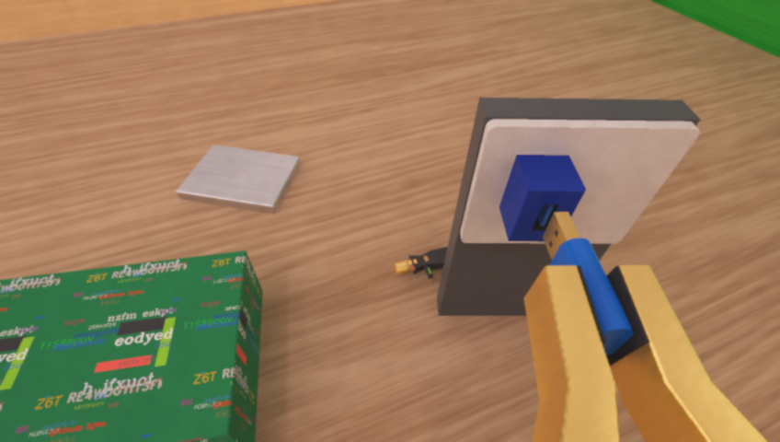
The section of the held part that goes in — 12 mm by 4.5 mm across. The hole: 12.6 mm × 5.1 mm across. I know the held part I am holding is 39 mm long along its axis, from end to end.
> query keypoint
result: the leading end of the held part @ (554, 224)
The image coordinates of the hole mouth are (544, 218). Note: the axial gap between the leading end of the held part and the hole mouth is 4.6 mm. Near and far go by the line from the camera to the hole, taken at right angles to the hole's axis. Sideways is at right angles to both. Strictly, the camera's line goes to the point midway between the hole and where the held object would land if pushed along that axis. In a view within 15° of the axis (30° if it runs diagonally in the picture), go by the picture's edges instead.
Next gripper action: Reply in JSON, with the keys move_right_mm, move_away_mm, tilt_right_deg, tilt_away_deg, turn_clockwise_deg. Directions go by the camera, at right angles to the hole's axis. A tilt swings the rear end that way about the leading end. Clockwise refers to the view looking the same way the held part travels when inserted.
{"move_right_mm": -2.1, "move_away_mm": 1.2, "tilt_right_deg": -1, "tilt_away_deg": -1, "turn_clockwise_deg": 1}
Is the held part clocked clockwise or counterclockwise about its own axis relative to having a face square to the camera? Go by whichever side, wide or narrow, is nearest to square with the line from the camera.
clockwise
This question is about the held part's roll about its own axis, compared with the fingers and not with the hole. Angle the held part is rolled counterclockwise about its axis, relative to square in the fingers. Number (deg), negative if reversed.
0.0
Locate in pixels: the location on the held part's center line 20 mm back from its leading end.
(577, 278)
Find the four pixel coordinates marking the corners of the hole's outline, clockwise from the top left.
(543, 204), (559, 204), (546, 230), (531, 230)
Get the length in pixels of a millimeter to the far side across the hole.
1.9
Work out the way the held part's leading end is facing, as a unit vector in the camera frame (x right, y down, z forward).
[-0.04, -0.75, 0.67]
